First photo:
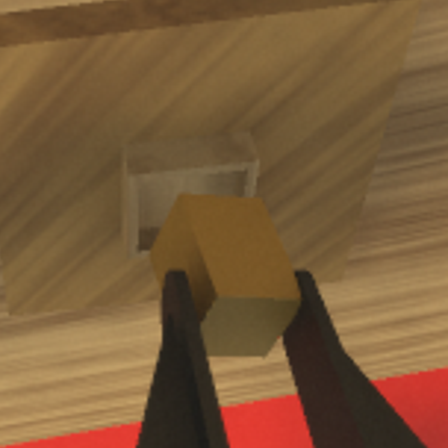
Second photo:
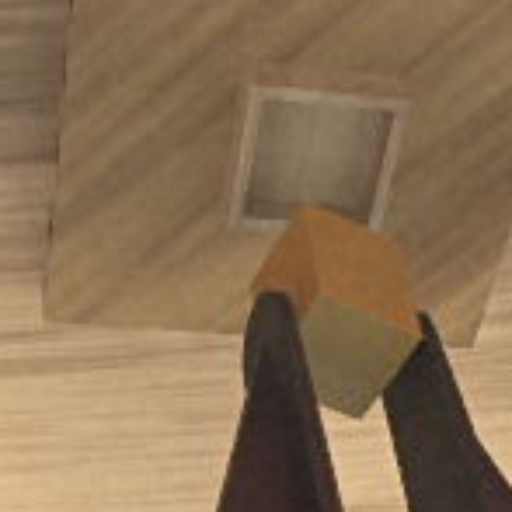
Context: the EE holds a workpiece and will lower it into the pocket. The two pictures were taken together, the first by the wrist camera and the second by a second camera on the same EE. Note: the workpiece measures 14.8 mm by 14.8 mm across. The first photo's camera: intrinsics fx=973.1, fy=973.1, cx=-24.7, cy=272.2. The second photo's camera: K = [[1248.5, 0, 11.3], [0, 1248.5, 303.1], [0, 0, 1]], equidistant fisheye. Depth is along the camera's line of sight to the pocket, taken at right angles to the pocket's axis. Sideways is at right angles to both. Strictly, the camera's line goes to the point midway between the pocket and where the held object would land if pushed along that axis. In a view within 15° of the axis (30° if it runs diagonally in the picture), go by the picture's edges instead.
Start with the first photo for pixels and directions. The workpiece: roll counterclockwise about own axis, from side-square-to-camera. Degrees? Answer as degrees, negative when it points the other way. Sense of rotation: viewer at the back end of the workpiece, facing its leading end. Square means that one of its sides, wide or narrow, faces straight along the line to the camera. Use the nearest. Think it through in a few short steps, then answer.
Across its leading end, its midline runs from [163, 224] to [243, 228]
Square to the camera, that would run from [162, 242] to [246, 210]
So it's rolled about 35° clockwise
So: -35
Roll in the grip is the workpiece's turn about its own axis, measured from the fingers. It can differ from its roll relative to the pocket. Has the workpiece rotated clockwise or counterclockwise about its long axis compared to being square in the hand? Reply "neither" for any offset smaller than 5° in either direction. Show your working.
Across its leading end, its midline runs from [163, 224] to [243, 228]
Square in the fingers, that would run from [160, 230] to [246, 222]
So it's rolled about 12° clockwise
So: clockwise
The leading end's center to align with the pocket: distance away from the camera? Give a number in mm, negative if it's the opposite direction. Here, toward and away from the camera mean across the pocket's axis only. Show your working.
The first photo: leading end at [203, 226], pocket at [190, 212]
The second photo: leading end at [323, 262], pocket at [317, 164]
Let g be the gap along the axis, d the offset away from the first photo's camera, and s the offset to the right in the first photo
s ≈ 1.6 mm
In the first photo it looks 2.9 mm out along the axis: 0.75 g + 0.66 d = 2.9
In the second photo it looks 12.6 mm out along the axis: 0.52 g - 0.82 d - 0.23 s = 12.6
Solving: g = 11.4 mm, d = -8.6 mm
So: 8.6
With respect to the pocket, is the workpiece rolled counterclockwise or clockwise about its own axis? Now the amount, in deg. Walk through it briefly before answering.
Across its leading end, its midline runs from [163, 224] to [243, 228]
Matched to the pocket, that would run from [160, 233] to [247, 219]
So it's rolled about 18° clockwise
So: clockwise, 18°
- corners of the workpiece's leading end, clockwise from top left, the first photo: [178, 192], [261, 197], [226, 257], [148, 254]
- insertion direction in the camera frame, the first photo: [-0.05, -0.77, 0.64]
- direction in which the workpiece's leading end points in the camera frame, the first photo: [-0.13, -0.75, 0.65]
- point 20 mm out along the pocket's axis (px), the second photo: [346, 241]
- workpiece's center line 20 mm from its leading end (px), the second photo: [339, 351]
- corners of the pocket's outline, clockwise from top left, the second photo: [263, 98], [395, 111], [367, 227], [241, 217]
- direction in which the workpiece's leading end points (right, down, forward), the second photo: [0.10, -0.58, 0.81]
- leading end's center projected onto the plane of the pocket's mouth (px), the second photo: [308, 218]
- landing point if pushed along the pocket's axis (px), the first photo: [191, 178]
